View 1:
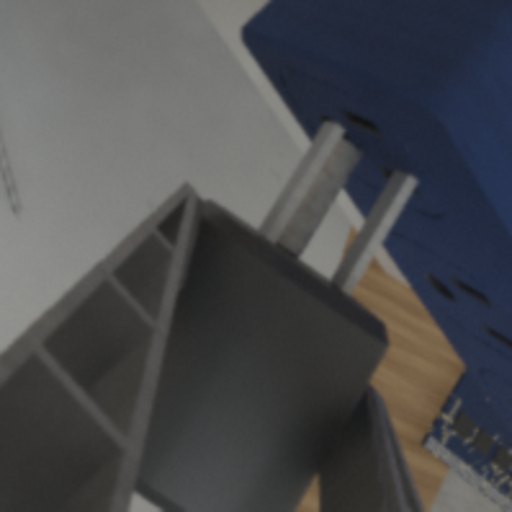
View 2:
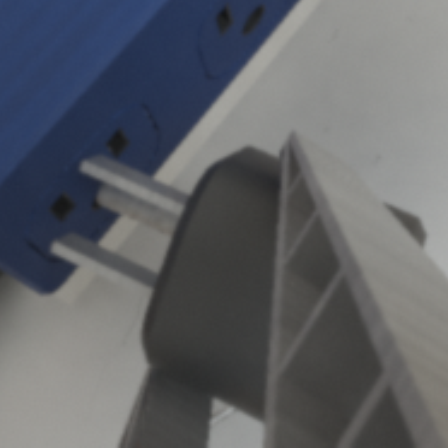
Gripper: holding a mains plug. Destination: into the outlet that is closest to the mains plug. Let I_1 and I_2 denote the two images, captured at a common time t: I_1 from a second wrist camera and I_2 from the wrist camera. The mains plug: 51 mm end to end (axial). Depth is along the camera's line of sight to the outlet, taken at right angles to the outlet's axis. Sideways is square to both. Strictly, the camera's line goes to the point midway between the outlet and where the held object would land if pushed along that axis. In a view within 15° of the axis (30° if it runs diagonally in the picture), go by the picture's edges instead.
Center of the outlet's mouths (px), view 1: (358, 142)
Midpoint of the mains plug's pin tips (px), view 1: (362, 145)
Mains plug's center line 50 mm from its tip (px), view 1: (168, 463)
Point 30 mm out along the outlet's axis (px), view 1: (221, 294)
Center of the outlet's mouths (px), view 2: (98, 183)
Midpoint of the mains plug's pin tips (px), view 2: (87, 194)
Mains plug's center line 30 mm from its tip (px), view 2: (259, 274)
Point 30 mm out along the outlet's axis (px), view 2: (238, 305)
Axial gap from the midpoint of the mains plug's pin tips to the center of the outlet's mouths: 1.4 mm
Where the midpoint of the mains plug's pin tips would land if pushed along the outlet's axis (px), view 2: (81, 189)
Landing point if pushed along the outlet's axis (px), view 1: (368, 138)
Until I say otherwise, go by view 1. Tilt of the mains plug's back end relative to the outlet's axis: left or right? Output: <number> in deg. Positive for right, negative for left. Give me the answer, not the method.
+10
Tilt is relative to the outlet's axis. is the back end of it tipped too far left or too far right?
right
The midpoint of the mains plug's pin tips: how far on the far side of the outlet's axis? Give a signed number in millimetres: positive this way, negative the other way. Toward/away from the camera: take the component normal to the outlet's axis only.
-4.8
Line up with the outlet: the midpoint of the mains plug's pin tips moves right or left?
Left
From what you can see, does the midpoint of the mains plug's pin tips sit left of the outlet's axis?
No
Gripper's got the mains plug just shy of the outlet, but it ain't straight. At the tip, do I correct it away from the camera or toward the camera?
Away
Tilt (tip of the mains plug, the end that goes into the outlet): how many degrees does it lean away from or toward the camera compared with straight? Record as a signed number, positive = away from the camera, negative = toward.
-11°
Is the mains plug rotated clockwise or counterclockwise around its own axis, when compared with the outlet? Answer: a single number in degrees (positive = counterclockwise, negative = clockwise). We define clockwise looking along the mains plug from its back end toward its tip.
+26
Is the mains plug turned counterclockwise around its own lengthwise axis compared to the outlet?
Yes
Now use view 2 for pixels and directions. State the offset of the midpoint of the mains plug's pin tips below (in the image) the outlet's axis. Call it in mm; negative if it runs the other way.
+2.3
